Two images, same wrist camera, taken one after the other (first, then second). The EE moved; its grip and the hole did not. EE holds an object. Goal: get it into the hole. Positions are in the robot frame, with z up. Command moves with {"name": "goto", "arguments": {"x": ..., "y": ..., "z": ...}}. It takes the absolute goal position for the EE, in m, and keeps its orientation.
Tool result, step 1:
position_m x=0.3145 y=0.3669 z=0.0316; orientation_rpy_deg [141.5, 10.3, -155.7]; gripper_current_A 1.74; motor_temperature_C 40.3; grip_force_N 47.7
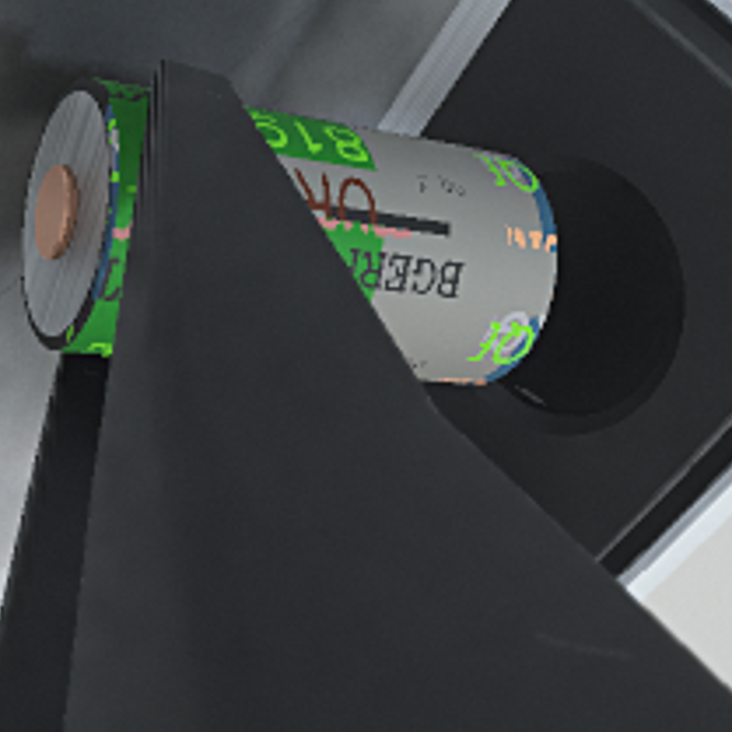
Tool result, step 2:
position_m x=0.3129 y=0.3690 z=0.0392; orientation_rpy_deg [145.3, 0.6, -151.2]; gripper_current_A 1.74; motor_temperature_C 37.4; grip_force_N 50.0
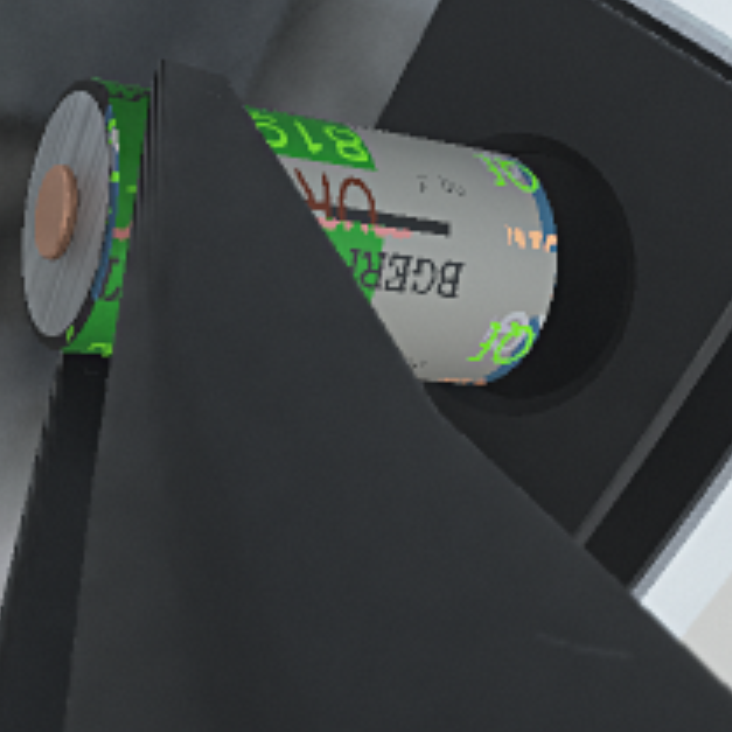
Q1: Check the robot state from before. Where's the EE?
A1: x=0.3129 y=0.3690 z=0.0392
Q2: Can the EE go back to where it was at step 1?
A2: {"name": "goto", "arguments": {"x": 0.3145, "y": 0.3669, "z": 0.0316}}
